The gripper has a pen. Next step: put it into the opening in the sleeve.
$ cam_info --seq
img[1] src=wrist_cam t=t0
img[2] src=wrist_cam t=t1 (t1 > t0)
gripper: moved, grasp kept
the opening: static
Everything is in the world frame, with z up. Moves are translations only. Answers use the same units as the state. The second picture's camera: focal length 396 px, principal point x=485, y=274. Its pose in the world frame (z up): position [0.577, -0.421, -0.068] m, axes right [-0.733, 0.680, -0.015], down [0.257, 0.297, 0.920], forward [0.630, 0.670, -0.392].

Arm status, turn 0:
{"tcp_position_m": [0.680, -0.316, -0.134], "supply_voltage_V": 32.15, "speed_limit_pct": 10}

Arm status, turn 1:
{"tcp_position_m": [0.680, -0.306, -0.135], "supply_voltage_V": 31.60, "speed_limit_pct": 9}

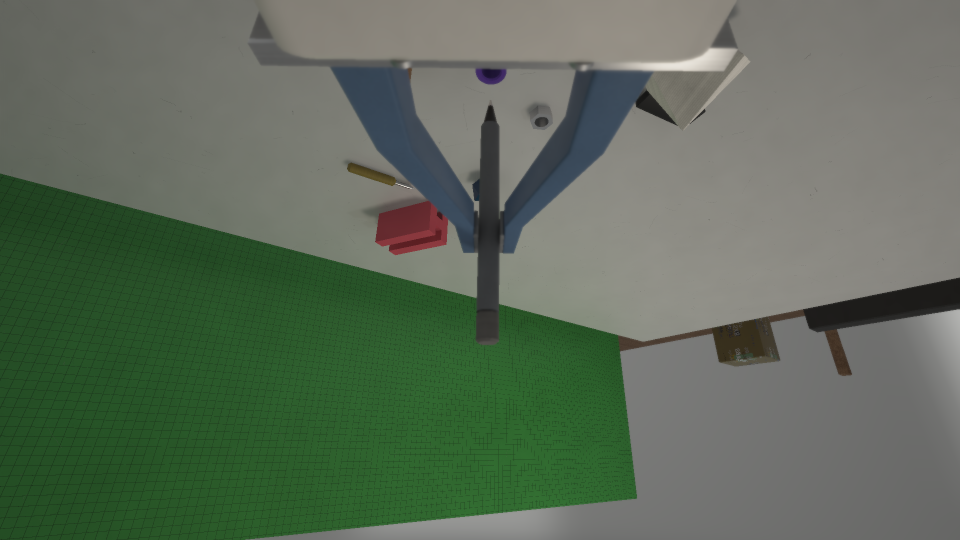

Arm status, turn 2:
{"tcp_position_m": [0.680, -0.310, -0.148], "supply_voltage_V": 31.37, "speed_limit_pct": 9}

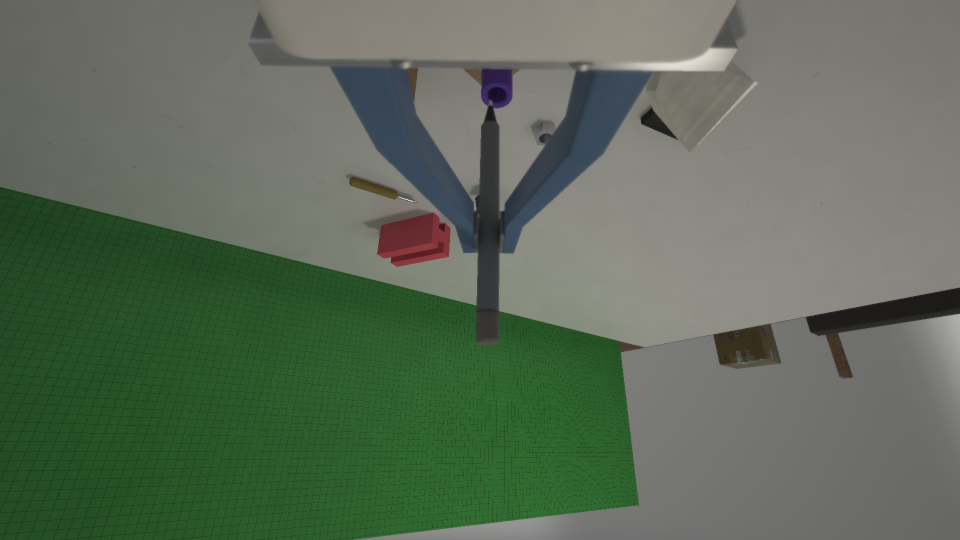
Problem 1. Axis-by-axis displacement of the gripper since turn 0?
[0.000, 0.006, -0.014]

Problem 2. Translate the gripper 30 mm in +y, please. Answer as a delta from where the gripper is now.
[0.000, 0.030, 0.000]
